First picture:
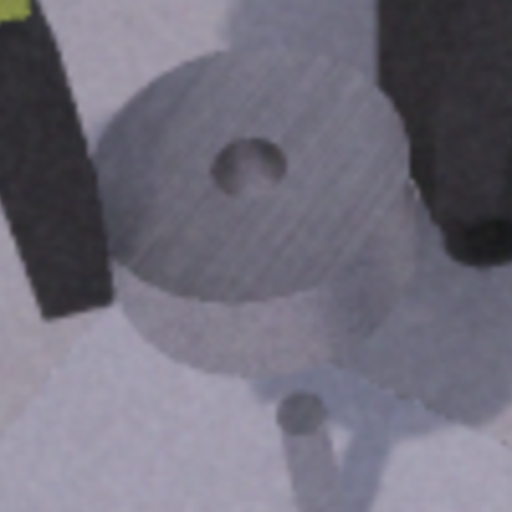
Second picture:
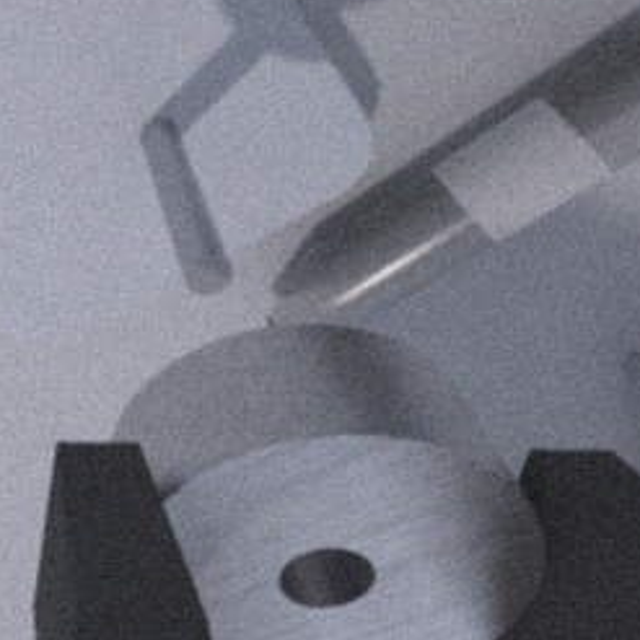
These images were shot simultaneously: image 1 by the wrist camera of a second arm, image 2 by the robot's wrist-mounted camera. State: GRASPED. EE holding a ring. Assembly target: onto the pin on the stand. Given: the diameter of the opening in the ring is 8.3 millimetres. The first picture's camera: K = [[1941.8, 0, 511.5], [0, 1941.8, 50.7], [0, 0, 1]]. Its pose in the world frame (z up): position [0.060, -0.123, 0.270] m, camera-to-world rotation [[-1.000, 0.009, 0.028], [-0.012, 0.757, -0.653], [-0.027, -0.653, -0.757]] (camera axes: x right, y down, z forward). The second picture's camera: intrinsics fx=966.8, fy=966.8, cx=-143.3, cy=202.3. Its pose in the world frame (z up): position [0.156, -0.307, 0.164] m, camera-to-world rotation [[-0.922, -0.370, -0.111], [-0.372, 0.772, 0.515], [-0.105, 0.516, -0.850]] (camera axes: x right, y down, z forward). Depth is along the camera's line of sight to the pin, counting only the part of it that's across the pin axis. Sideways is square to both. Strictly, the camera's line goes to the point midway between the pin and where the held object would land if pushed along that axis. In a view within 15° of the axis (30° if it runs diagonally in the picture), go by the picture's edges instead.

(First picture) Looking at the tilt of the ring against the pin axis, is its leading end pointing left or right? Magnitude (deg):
0.0°
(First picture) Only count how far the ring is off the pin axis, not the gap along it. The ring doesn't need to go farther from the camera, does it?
No, it doesn't.
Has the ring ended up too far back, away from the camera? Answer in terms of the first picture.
Yes
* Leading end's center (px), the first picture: [265, 246]
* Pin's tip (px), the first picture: [300, 413]
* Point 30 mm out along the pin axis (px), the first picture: [272, 281]
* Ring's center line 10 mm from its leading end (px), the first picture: [254, 194]
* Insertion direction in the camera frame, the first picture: [0.03, 0.65, 0.76]
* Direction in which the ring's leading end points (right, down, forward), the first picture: [0.03, 0.65, 0.76]
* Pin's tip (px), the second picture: [208, 276]
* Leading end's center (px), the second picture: [282, 457]
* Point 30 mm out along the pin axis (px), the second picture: [264, 437]
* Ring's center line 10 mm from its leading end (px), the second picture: [310, 535]
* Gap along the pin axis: 34.5 mm
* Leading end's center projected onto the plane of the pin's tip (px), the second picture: [212, 265]
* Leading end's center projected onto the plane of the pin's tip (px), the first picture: [298, 402]
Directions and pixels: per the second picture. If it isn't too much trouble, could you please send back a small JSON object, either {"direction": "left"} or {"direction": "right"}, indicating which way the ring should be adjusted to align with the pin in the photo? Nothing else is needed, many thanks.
{"direction": "left"}
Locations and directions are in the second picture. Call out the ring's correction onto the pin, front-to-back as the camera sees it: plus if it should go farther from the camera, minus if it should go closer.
+1.5 mm
